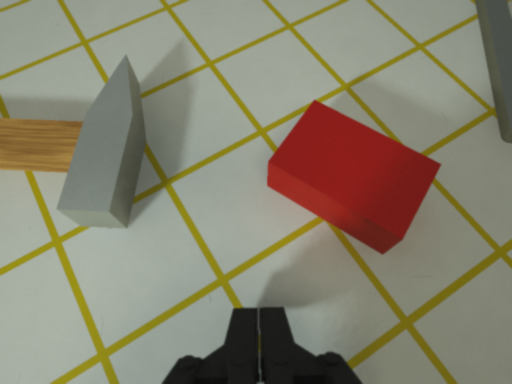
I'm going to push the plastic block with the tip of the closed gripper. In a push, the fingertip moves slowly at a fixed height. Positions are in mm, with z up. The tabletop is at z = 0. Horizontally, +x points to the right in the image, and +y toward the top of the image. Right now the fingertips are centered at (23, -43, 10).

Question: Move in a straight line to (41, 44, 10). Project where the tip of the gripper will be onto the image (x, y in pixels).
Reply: (295, 128)

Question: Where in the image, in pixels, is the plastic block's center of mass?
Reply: (347, 175)

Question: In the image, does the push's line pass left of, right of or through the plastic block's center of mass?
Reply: Left of it

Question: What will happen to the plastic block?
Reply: It slides, and turns clockwise by about 45° (seen from above).

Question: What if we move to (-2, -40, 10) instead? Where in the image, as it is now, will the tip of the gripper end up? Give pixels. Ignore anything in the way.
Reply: (194, 310)

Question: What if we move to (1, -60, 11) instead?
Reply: (199, 369)

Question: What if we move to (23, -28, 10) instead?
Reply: (258, 280)
